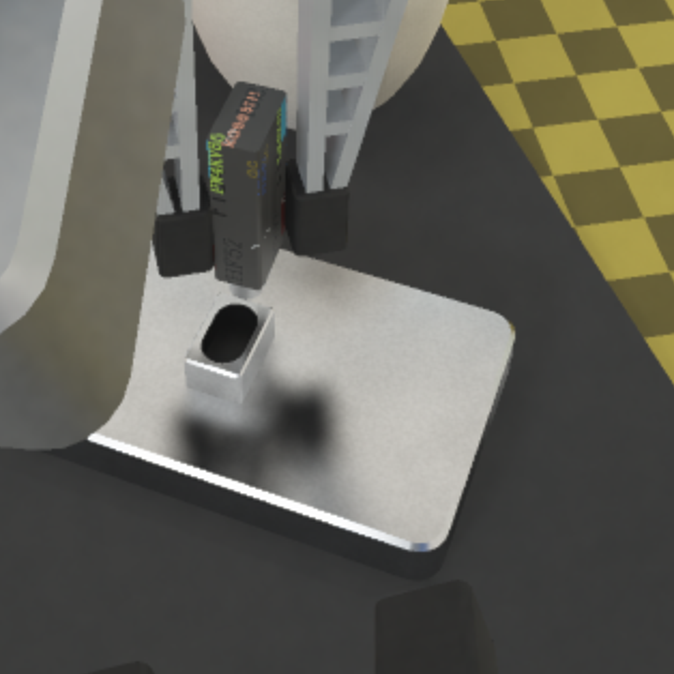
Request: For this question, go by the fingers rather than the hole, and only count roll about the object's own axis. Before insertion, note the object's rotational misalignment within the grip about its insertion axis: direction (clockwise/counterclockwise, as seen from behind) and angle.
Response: Clockwise, 31°
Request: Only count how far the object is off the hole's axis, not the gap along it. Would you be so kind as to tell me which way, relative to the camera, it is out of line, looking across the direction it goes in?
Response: Away from the camera
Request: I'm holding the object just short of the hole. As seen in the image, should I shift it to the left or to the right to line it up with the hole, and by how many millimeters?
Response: To the left, 4 mm
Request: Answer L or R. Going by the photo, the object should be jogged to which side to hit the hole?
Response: L
